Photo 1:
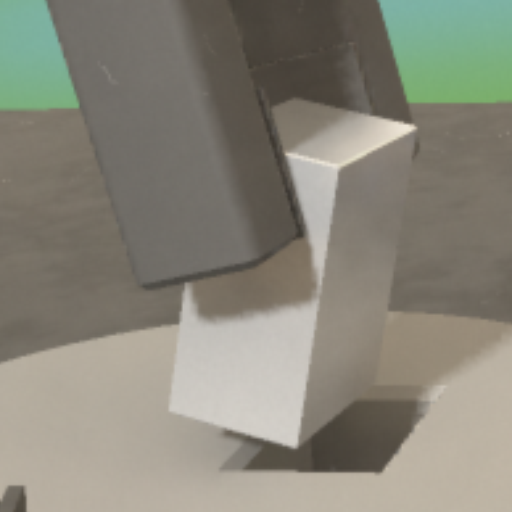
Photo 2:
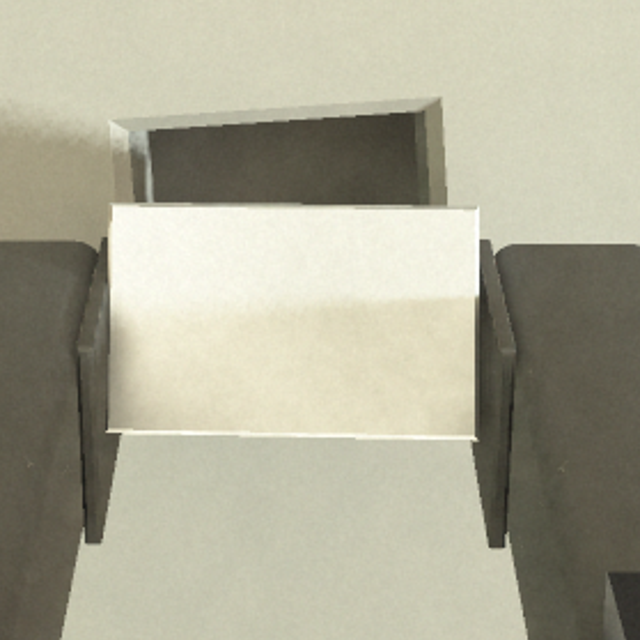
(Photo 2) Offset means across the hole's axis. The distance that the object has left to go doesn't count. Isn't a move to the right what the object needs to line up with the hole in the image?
No

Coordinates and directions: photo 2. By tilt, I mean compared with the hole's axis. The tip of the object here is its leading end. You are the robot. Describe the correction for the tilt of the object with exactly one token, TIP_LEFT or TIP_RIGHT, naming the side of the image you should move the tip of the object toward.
TIP_LEFT

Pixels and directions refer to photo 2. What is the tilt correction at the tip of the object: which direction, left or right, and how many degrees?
Left, 3°

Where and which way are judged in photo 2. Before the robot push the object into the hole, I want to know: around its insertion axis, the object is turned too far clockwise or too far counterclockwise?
Too far clockwise

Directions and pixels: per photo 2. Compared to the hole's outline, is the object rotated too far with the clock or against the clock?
with

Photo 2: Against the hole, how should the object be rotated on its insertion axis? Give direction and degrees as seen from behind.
Anticlockwise 4°

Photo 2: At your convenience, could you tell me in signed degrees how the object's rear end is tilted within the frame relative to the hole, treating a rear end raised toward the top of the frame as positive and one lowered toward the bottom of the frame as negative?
+14°

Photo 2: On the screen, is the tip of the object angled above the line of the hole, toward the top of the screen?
No

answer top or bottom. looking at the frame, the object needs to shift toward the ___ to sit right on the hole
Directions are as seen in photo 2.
top

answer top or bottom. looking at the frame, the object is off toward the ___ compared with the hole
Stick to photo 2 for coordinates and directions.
bottom
